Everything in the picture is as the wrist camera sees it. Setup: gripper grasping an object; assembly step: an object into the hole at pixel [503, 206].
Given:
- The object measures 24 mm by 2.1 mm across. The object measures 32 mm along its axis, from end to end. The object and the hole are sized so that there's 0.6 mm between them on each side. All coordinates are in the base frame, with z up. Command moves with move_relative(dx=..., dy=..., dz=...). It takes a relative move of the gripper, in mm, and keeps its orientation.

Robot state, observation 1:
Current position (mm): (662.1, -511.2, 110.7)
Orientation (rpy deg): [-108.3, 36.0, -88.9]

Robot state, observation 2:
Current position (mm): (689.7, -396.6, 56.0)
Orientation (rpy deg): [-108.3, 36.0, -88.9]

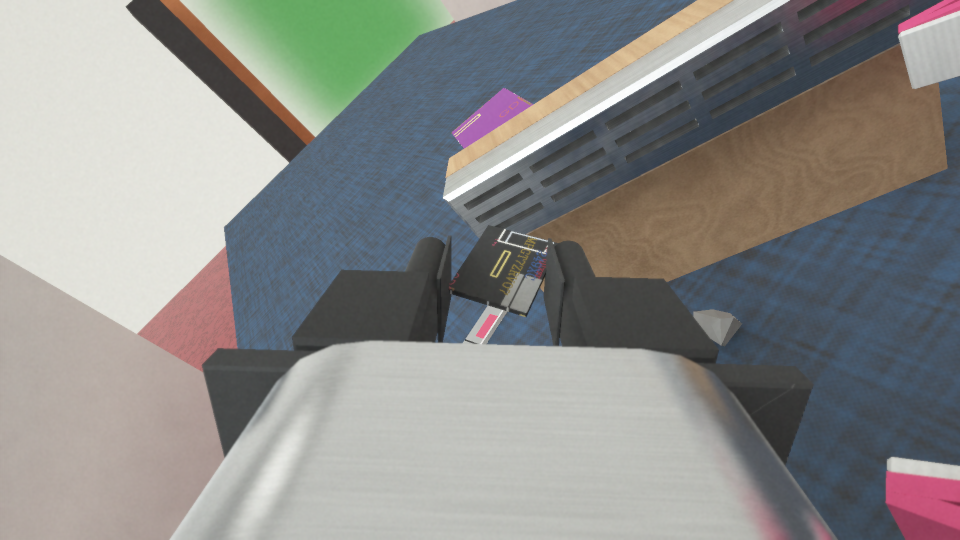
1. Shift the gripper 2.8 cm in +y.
move_relative(dx=0.0, dy=28.0, dz=0.0)
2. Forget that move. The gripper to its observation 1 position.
move_relative(dx=-27.6, dy=-114.6, dz=54.7)
